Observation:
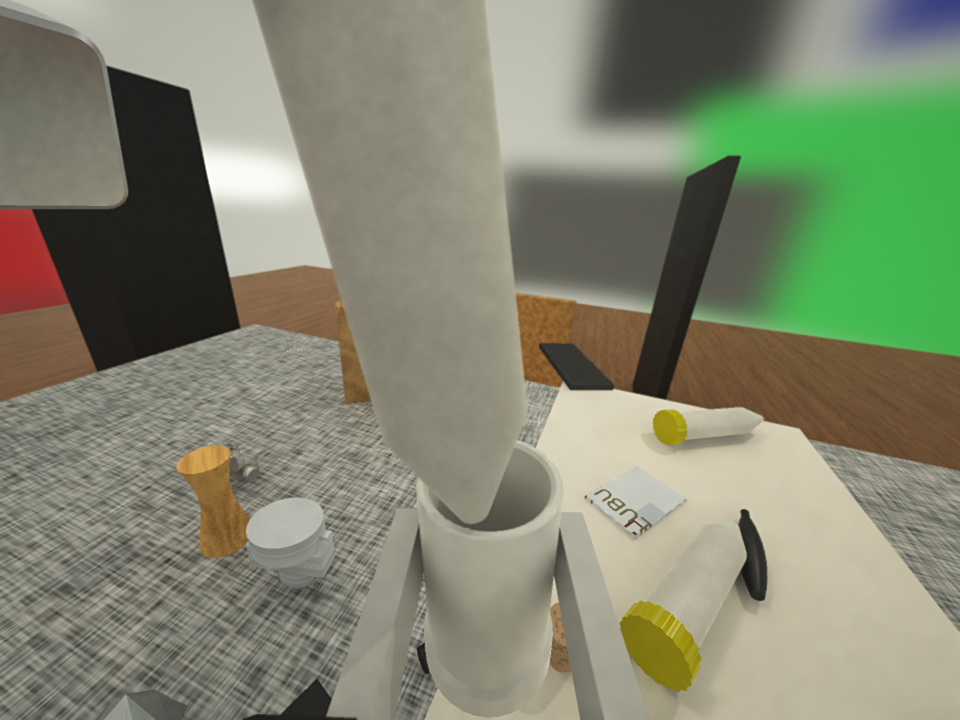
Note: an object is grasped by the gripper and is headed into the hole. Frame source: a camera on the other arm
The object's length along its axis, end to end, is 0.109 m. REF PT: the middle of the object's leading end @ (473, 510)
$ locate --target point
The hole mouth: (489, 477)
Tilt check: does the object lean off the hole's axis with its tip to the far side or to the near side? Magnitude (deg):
0 deg
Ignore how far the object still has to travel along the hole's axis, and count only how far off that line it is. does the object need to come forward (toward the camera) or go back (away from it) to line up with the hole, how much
back, 11 mm
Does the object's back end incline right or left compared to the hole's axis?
left
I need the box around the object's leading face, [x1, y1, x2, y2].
[457, 498, 489, 523]
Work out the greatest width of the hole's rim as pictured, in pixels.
125
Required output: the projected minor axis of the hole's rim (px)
87
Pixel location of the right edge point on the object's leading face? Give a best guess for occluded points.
(489, 509)
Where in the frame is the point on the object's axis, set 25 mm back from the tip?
(452, 401)
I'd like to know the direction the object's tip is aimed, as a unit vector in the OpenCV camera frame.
[0.14, 0.91, 0.39]
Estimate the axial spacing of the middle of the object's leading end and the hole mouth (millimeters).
1
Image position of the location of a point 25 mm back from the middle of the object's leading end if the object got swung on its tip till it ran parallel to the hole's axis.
(472, 400)
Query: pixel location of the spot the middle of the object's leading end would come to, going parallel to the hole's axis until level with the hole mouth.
(473, 515)
